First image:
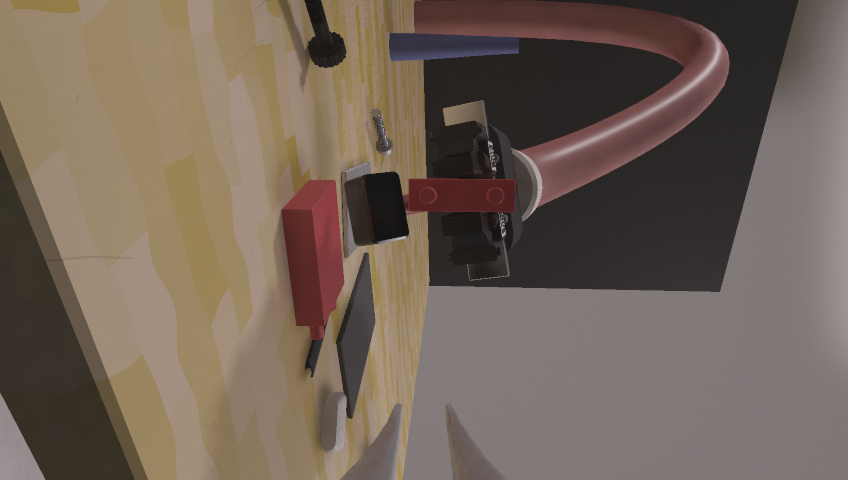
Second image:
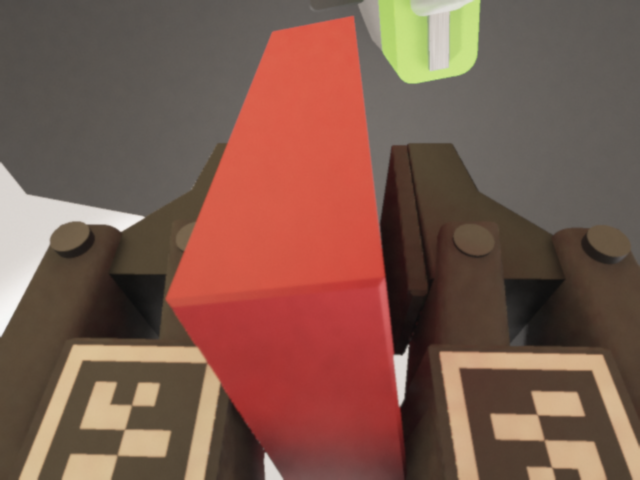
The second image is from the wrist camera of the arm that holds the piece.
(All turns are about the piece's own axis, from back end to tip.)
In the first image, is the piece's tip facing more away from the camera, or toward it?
Toward
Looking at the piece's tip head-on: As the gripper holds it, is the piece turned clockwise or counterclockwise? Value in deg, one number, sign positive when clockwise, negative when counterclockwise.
9.6
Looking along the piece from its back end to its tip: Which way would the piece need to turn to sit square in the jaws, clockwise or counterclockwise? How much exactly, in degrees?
9.6 degrees clockwise
